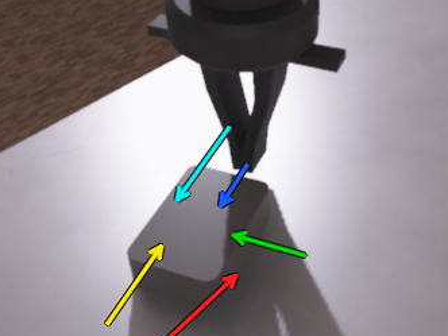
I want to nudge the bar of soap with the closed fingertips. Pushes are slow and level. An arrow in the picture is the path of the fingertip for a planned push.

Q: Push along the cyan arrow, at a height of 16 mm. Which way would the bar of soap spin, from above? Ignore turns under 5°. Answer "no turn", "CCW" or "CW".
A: CCW
